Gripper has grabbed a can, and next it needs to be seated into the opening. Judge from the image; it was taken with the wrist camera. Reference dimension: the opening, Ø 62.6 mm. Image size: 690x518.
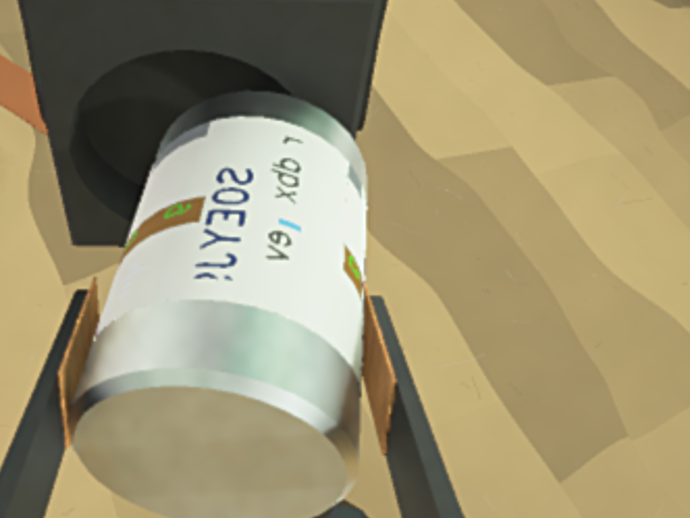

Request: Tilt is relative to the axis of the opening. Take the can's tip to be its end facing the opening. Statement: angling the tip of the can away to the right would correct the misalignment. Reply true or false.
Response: false

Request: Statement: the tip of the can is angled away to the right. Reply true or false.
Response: true

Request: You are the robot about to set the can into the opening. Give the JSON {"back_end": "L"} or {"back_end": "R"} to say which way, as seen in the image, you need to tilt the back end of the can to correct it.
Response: {"back_end": "R"}

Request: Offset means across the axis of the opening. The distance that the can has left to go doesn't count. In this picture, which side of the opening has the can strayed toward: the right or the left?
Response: It has strayed toward the right.

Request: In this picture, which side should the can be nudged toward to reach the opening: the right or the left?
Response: It should be nudged toward the left.

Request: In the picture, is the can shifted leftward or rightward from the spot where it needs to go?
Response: It's shifted rightward.

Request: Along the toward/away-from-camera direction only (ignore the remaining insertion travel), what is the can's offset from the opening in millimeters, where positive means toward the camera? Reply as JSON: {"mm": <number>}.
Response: {"mm": -2}

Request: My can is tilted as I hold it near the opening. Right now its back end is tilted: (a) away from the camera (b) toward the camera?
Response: b
